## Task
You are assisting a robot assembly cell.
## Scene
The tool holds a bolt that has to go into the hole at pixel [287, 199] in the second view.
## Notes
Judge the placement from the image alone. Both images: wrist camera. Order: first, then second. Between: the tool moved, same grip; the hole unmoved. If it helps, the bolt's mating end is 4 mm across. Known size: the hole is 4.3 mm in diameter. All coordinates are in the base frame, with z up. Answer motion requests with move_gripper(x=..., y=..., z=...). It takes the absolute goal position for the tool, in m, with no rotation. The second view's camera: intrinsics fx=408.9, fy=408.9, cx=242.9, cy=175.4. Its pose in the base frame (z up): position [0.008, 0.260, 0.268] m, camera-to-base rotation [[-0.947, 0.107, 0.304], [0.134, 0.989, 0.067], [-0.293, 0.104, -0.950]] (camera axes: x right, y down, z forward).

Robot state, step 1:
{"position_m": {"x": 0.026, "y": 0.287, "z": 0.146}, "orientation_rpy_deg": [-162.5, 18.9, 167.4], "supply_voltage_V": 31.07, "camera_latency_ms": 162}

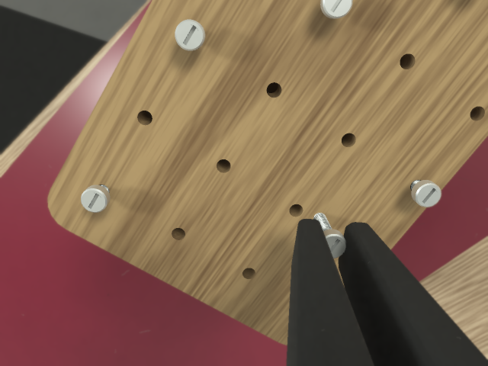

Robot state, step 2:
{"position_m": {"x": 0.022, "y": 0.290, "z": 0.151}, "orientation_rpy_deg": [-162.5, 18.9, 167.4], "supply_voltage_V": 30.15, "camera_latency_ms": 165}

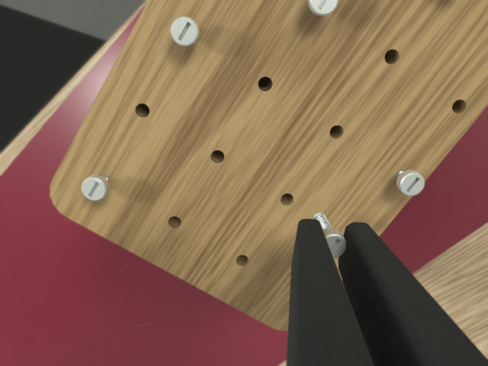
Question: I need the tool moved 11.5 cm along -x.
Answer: move_gripper(x=-0.093, y=0.290, z=0.151)
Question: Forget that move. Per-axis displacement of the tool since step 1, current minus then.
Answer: {"x": -0.004, "y": 0.003, "z": 0.005}
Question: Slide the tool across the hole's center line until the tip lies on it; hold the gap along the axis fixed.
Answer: move_gripper(x=0.030, y=0.285, z=0.155)
